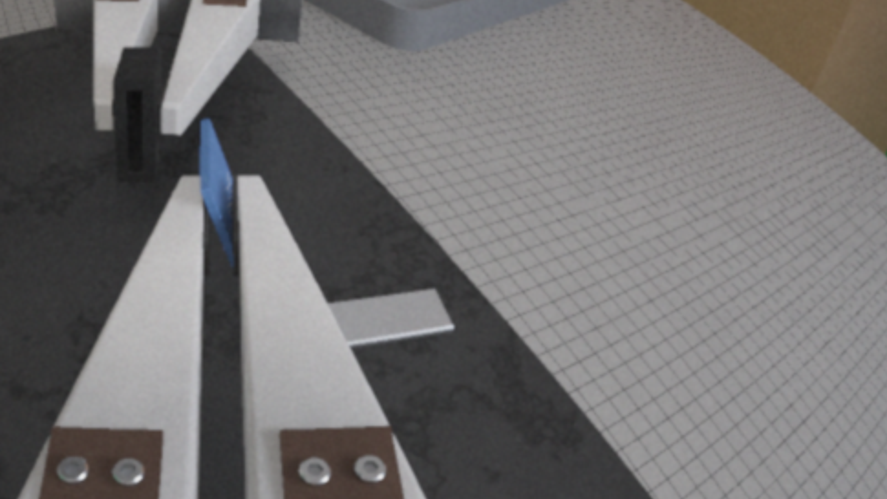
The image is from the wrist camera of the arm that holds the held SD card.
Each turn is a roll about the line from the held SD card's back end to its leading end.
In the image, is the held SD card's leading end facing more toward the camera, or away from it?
Away
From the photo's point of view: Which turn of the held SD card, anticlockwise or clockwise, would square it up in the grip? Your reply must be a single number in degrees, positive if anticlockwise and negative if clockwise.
-18
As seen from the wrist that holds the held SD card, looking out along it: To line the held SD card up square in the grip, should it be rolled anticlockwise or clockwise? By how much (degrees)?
Clockwise, 18°
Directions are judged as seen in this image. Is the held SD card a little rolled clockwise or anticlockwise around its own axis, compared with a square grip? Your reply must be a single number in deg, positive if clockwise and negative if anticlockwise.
-18
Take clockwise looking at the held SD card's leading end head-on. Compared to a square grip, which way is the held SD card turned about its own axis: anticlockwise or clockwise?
Clockwise
